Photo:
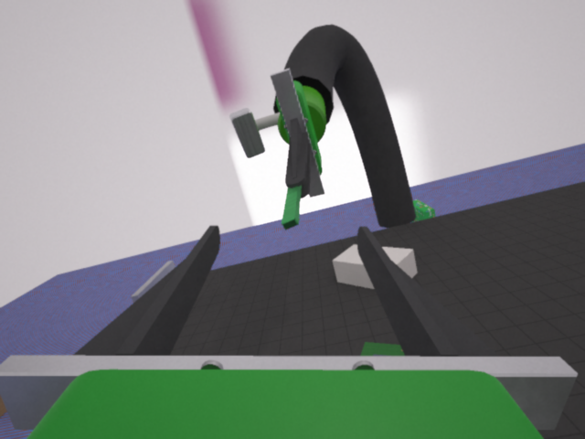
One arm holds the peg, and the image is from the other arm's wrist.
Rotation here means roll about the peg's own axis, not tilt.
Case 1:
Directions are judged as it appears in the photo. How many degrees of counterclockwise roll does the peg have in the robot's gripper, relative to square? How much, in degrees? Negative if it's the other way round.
+10
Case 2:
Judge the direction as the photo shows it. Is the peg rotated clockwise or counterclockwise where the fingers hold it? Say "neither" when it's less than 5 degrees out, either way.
Counterclockwise
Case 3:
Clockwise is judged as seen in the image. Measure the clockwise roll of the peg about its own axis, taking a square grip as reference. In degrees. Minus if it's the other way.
-10
